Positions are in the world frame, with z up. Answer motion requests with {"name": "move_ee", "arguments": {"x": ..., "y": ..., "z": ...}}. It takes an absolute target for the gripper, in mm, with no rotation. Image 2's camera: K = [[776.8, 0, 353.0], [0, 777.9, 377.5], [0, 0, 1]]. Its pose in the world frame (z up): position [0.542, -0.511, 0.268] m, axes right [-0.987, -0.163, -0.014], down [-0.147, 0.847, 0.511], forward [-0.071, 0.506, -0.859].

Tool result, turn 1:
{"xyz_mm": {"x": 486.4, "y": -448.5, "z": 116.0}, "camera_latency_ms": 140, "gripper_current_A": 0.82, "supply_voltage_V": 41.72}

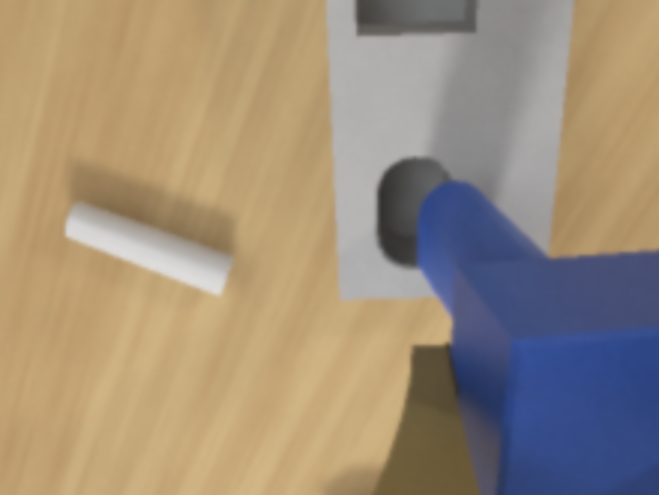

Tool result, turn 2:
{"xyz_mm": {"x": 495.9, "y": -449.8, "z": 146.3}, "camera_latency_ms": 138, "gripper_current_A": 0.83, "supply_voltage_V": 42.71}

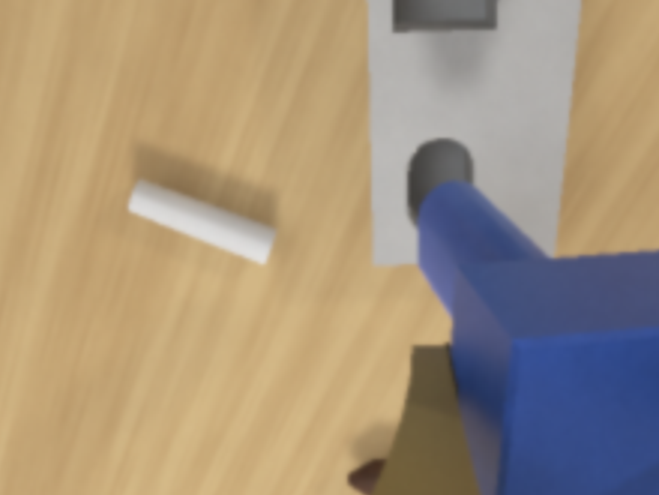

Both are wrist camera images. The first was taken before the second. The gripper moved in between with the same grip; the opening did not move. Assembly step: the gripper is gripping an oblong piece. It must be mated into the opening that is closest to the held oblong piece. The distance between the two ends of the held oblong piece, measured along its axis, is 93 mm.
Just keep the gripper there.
{"name": "move_ee", "arguments": {"x": 495.9, "y": -449.8, "z": 146.3}}

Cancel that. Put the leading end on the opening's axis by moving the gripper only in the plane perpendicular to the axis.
{"name": "move_ee", "arguments": {"x": 495.8, "y": -450.8, "z": 146.3}}
